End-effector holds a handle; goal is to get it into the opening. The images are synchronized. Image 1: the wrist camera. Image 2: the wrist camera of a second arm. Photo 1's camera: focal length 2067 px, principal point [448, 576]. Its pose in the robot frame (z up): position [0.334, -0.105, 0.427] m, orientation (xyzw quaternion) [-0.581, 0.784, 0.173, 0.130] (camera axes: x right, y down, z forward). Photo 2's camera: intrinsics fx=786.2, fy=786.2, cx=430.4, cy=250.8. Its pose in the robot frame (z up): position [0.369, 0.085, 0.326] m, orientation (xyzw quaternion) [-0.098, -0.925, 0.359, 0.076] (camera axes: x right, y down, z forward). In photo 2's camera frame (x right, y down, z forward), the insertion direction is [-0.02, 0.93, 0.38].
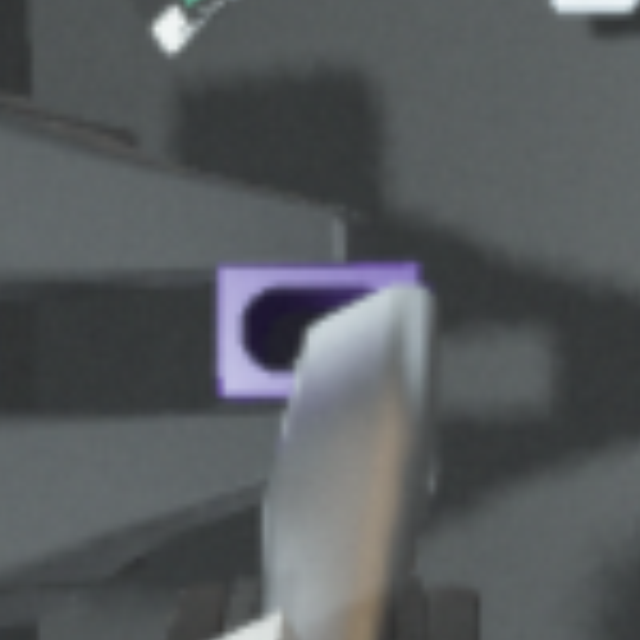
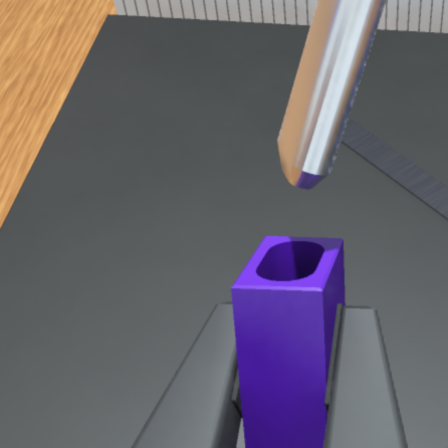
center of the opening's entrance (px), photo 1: [319, 329]
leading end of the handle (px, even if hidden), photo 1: [372, 324]
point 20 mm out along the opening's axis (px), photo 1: [309, 315]
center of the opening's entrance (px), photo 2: [291, 259]
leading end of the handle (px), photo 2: [297, 177]
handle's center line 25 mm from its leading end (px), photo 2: [341, 33]
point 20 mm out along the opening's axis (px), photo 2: [284, 142]
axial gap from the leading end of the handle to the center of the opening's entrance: 12.5 mm
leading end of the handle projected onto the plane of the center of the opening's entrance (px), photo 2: [300, 246]
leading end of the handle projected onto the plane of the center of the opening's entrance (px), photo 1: [375, 333]
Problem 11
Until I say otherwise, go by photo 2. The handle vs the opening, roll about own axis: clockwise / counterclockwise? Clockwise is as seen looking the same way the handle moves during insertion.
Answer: counterclockwise
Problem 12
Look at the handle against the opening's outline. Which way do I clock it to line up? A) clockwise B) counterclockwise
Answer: A
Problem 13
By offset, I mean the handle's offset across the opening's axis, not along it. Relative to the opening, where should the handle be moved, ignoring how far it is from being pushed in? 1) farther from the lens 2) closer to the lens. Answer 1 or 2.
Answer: 2
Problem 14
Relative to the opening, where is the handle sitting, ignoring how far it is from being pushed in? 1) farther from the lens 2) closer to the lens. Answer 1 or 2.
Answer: 1
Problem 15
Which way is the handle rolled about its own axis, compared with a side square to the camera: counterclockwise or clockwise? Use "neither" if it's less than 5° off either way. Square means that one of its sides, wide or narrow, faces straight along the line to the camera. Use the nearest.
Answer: counterclockwise
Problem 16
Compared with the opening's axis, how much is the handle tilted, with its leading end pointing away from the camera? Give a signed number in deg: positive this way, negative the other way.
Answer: 5
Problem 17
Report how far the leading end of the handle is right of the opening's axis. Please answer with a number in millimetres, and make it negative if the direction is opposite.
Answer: 1.7
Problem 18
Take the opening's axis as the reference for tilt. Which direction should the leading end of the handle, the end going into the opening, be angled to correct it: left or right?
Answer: right
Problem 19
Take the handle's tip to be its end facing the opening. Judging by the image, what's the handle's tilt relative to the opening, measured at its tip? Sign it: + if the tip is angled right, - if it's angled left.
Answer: -18°
